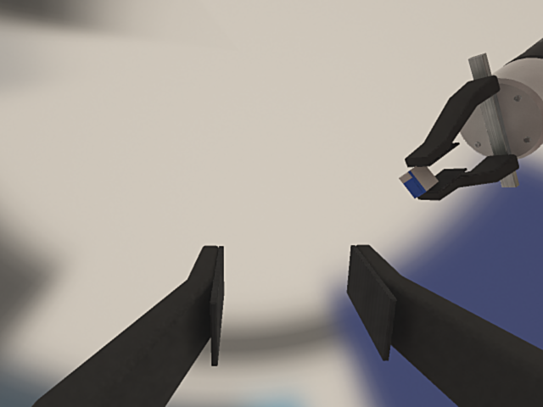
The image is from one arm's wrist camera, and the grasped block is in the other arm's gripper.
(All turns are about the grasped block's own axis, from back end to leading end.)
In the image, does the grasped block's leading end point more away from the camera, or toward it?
toward
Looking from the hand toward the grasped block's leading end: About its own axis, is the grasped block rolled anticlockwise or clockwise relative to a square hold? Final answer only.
clockwise
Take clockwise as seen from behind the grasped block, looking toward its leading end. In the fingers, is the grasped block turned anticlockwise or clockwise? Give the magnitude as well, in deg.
clockwise, 25 deg
